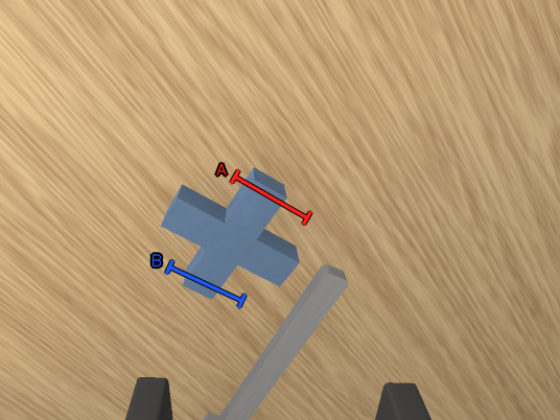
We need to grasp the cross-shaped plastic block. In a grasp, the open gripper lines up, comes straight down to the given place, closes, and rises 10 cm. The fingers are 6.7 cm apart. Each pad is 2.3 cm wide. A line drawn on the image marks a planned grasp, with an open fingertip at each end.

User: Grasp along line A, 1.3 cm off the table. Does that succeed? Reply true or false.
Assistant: true
